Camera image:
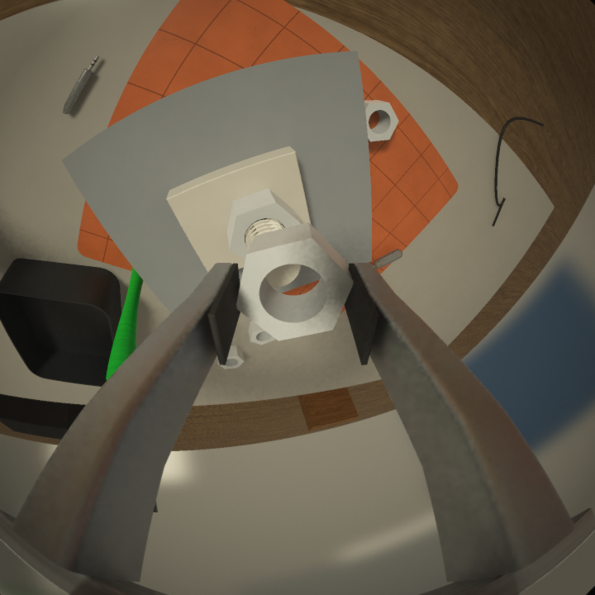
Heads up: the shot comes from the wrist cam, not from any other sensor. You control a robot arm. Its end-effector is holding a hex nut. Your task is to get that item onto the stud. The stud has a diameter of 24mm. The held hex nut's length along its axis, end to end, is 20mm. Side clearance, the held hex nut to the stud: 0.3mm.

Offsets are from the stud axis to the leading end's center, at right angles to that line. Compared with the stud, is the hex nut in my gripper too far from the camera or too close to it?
It's too close to the camera.
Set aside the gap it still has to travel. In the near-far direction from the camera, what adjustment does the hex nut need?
Move it farther from the camera.
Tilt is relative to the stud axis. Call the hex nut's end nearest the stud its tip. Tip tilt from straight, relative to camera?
20° away from the camera.
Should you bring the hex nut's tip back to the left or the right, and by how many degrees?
The left, 10°
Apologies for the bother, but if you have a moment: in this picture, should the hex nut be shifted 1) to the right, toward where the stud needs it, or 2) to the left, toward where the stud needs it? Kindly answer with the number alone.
2
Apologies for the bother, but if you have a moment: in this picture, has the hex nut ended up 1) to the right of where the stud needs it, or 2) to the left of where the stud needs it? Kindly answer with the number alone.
1
